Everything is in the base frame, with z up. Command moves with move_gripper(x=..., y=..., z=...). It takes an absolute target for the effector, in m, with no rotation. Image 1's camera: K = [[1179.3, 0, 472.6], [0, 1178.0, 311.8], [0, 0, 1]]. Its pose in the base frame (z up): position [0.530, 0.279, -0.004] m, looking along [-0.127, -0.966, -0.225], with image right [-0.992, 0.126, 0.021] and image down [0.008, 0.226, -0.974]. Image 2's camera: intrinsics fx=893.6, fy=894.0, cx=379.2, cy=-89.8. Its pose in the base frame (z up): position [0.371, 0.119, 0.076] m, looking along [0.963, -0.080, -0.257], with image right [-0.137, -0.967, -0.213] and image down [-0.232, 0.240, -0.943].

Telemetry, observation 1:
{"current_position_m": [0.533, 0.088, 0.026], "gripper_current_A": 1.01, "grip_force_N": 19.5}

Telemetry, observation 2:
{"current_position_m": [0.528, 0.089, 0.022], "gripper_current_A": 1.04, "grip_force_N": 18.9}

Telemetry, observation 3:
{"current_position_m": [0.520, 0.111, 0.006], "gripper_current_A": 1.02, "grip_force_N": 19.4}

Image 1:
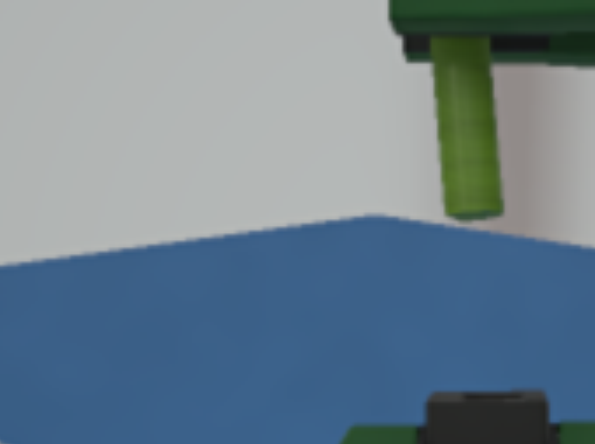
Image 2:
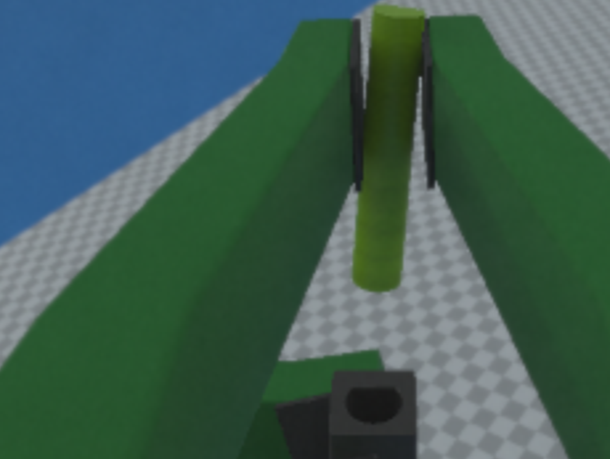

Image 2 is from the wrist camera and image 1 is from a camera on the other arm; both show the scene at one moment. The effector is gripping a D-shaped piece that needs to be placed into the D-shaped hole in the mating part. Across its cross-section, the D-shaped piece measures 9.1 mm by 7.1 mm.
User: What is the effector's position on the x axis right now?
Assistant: 0.520 m

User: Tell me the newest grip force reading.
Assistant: 19.4 N

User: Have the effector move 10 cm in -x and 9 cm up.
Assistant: move_gripper(x=0.420, y=0.111, z=0.096)
